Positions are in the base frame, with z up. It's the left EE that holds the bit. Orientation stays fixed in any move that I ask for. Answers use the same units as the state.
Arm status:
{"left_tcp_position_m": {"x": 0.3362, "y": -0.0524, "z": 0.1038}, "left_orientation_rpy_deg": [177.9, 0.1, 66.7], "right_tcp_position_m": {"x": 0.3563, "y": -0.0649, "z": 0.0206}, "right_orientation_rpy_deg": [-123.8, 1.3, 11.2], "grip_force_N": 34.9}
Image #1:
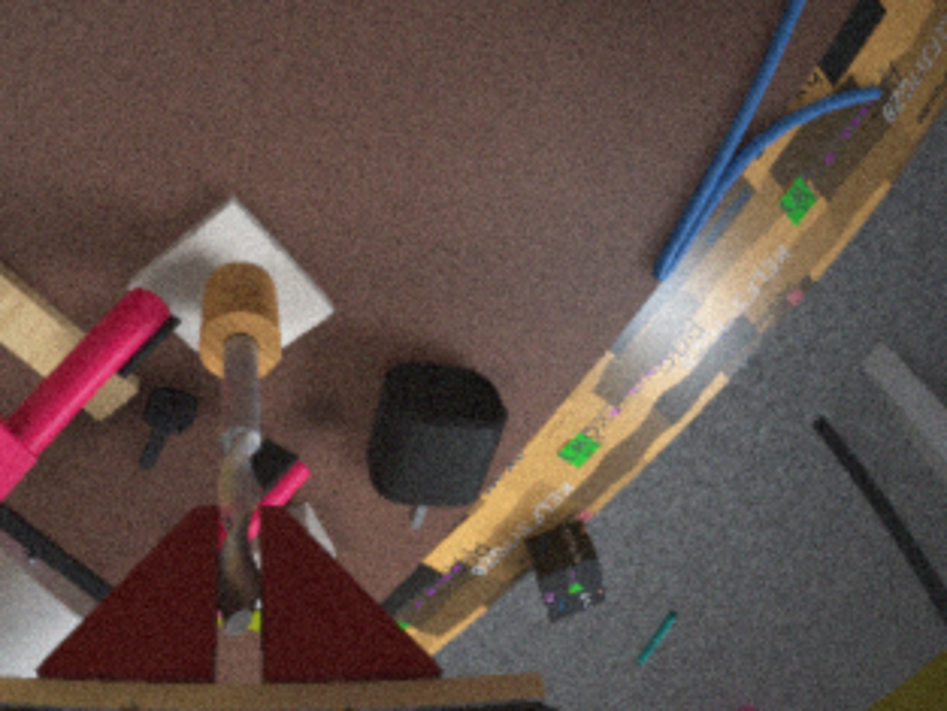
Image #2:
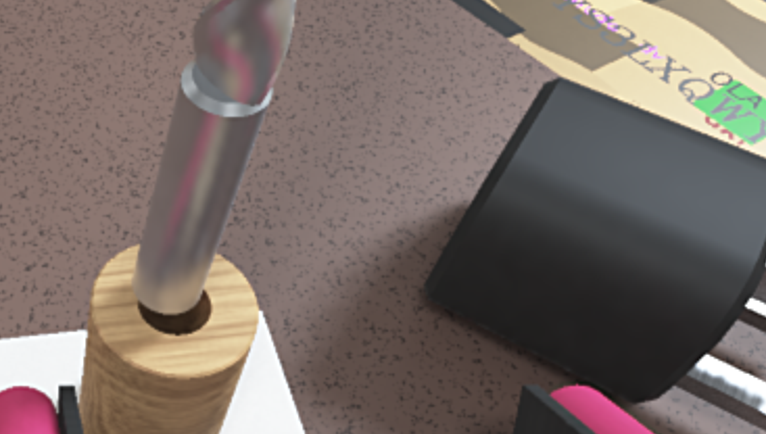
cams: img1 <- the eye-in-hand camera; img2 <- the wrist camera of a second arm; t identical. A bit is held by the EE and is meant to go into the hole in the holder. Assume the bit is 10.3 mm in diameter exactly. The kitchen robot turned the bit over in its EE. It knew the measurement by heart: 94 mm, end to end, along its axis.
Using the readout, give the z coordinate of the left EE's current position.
0.1038
